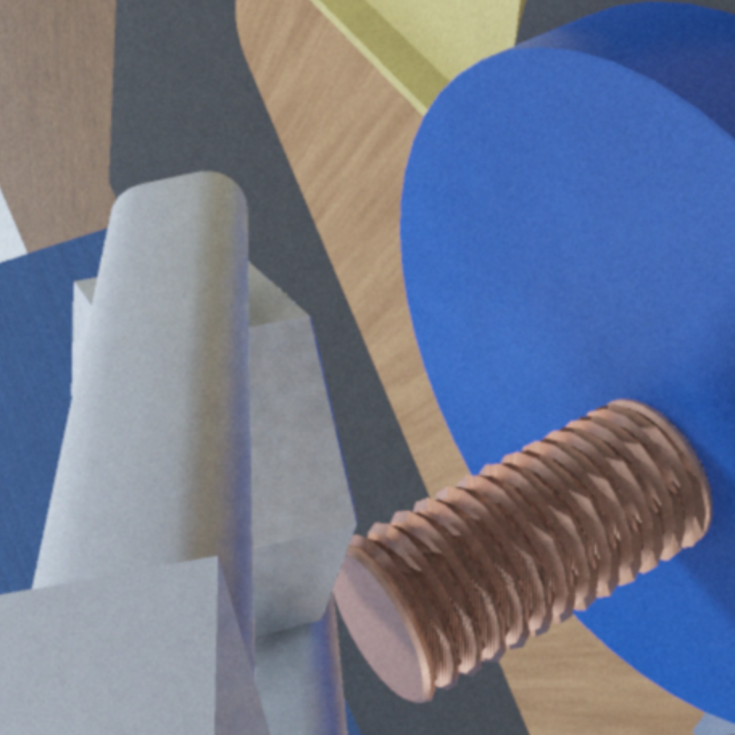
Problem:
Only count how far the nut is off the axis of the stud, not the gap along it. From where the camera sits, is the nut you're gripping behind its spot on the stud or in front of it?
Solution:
In front
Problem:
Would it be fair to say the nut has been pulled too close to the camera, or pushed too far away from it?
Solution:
pulled
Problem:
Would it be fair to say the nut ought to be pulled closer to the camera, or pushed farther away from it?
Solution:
pushed
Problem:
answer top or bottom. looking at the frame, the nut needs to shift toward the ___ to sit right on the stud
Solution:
bottom
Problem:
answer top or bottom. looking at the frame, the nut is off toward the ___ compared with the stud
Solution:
top
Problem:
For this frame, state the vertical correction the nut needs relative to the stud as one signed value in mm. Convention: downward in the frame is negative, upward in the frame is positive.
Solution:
-22.0 mm
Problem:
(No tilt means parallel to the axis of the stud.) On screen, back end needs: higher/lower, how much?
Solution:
Lower, 13°
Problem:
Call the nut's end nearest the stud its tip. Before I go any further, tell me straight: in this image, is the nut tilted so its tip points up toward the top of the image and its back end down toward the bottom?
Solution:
No
